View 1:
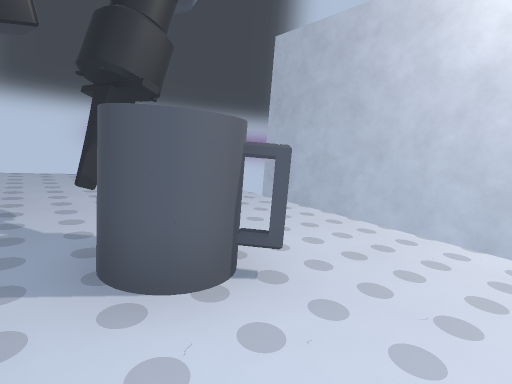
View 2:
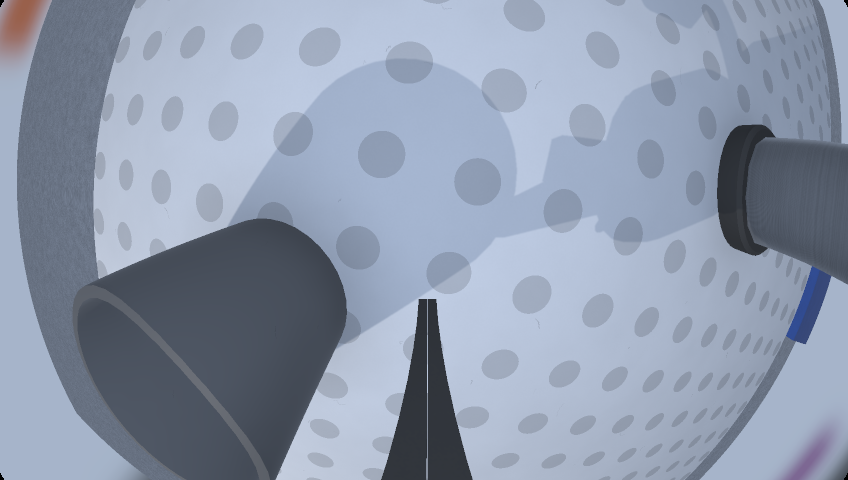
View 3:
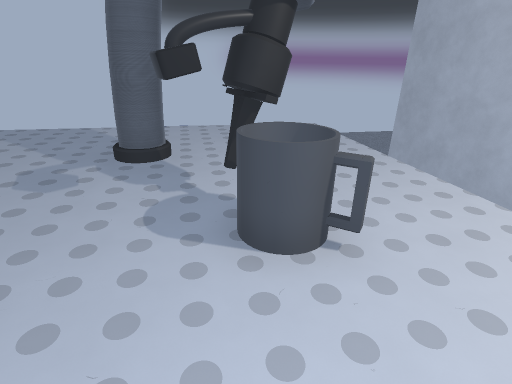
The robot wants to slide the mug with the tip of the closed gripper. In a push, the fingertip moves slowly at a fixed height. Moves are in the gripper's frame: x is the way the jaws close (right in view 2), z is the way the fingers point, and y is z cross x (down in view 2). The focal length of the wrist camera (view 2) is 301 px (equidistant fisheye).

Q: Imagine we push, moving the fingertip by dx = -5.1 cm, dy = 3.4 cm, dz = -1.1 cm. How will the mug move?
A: It slides, and turns clockwise by about 15° (seen from above).
